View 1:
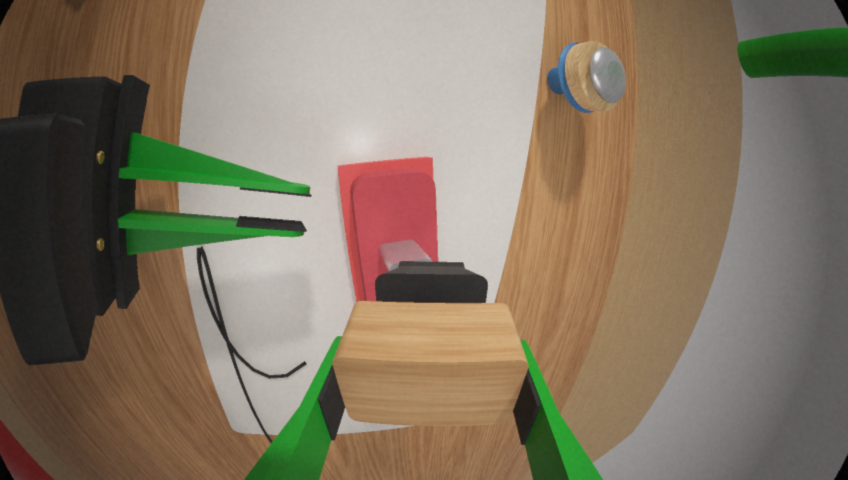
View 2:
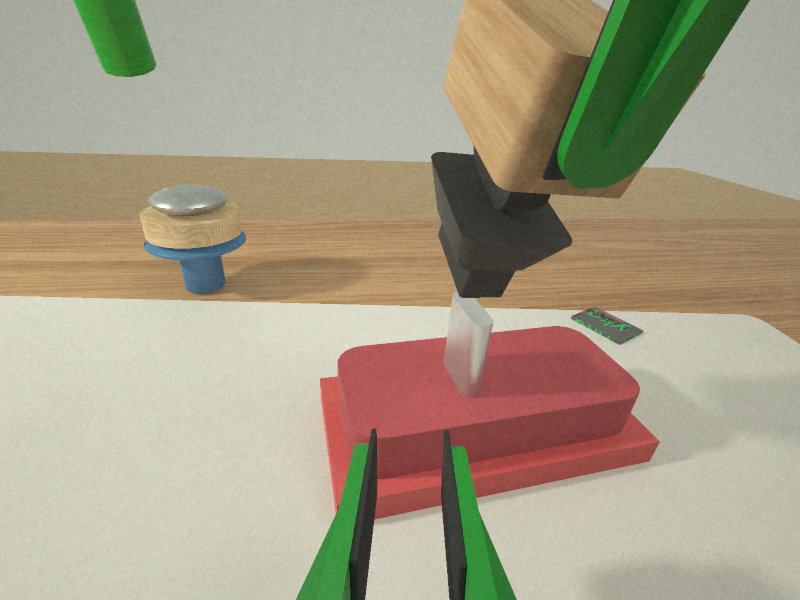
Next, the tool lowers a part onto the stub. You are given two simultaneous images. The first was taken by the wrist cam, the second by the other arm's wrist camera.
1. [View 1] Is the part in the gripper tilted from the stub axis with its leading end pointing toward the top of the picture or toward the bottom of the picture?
up
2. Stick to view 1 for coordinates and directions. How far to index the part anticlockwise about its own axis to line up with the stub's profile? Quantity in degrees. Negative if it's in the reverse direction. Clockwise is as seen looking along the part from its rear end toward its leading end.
2
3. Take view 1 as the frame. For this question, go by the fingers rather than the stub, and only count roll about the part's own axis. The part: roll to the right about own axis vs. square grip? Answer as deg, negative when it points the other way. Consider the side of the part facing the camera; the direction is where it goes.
0
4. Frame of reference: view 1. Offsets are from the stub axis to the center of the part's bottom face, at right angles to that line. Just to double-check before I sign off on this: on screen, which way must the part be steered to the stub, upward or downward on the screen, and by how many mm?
Downward, 1 mm
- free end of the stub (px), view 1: [411, 267]
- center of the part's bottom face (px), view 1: [431, 274]
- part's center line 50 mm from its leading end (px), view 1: [430, 351]
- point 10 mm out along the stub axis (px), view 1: [417, 276]
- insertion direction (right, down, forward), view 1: [-0.32, -0.32, 0.89]
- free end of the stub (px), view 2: [472, 307]
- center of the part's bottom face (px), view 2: [467, 264]
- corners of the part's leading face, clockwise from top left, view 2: [437, 233], [474, 234], [502, 298], [459, 298]
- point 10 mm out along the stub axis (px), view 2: [476, 280]
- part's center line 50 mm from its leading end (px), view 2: [532, 111]
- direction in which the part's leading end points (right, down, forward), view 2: [-0.18, 0.65, 0.73]
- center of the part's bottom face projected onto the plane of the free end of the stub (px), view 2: [462, 299]
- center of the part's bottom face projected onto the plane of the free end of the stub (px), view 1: [422, 263]
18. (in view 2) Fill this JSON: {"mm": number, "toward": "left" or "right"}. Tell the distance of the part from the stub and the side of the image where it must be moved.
{"mm": 4, "toward": "right"}
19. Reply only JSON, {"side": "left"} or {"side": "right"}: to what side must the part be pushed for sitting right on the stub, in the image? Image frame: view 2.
{"side": "right"}
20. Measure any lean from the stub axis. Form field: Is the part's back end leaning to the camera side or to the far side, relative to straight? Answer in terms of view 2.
The back end leans 17° to the camera side.
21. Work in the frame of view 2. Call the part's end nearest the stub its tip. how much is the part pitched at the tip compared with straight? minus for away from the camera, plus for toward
-17°
